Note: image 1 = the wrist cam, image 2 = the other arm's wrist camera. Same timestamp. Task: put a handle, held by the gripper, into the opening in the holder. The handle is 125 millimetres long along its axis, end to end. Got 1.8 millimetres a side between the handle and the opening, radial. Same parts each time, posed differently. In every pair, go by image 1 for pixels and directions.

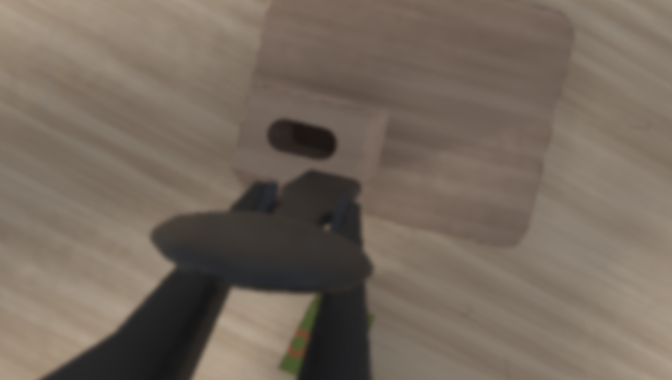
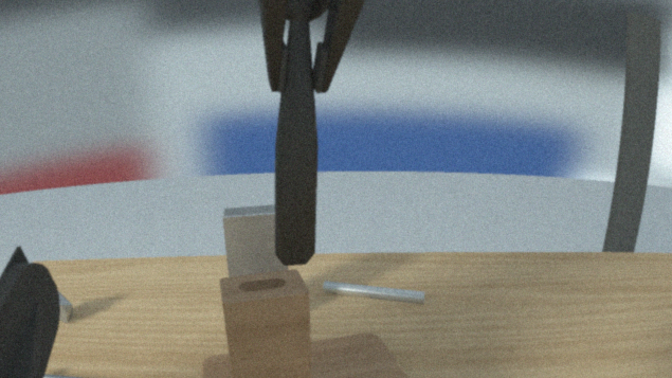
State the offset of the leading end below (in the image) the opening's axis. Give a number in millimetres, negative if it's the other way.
+10.4

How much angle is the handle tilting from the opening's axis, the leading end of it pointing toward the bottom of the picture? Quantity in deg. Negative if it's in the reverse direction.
+0.1

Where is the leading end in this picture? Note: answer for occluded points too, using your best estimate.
(333, 182)

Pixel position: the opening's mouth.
(302, 139)

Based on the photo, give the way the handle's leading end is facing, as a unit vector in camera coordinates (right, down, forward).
[-0.12, -0.06, 0.99]

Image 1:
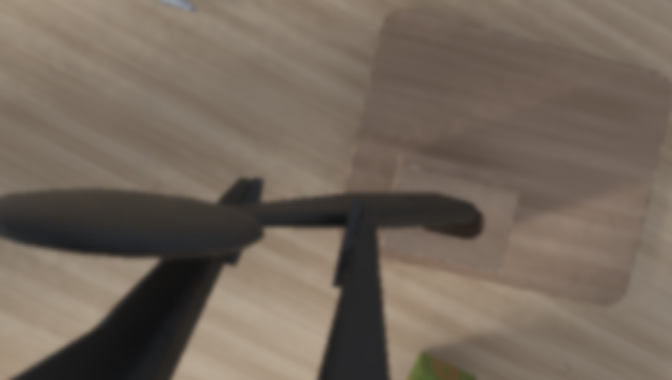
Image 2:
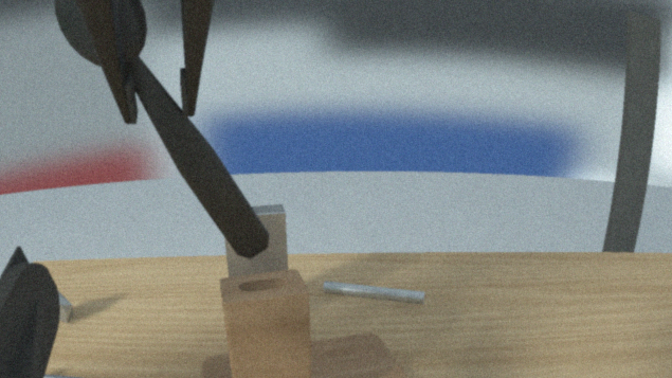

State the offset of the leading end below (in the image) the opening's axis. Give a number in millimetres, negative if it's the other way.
-4.4

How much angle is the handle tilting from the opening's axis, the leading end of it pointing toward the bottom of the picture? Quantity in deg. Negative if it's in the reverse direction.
+4.8

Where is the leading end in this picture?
(457, 206)

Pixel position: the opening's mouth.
(450, 219)

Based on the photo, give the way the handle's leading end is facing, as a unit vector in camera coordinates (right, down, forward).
[0.35, 0.03, 0.94]

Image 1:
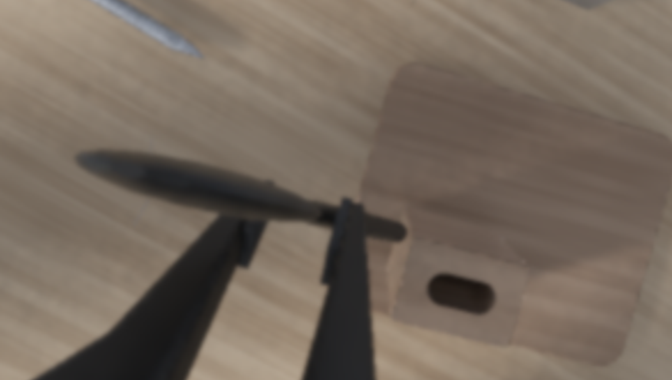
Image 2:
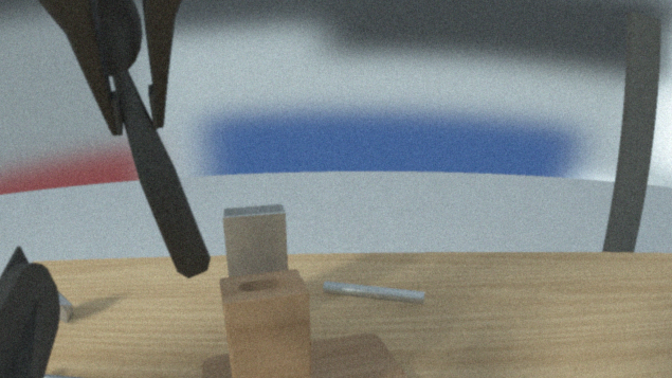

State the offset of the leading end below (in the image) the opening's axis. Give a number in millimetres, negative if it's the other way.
-17.6

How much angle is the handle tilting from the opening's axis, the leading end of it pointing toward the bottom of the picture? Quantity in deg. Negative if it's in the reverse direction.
+11.2

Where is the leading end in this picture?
(381, 228)

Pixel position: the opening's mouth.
(461, 293)

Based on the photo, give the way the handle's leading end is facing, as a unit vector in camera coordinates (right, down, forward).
[0.07, 0.13, 0.99]

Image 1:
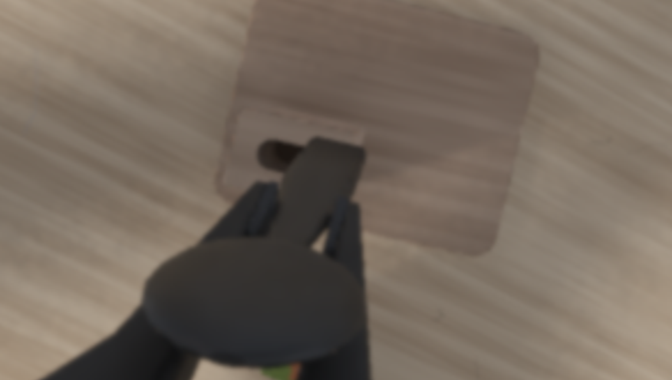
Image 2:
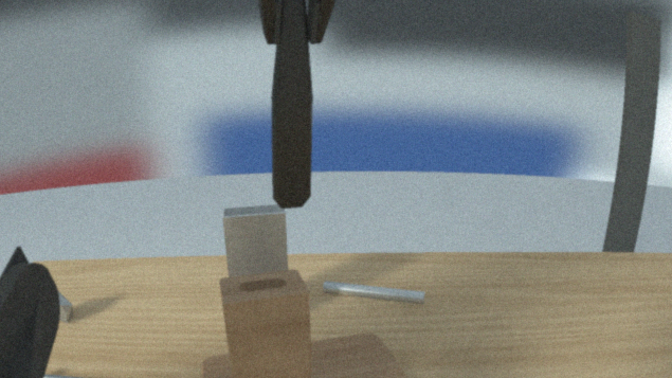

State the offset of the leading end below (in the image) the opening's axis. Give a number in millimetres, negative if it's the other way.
-4.0

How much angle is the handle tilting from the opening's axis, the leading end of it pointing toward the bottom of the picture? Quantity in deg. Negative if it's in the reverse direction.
-8.1

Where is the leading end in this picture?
(338, 147)

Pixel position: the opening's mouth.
(289, 158)

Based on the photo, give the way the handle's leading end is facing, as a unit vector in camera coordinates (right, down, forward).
[-0.10, -0.20, 0.98]
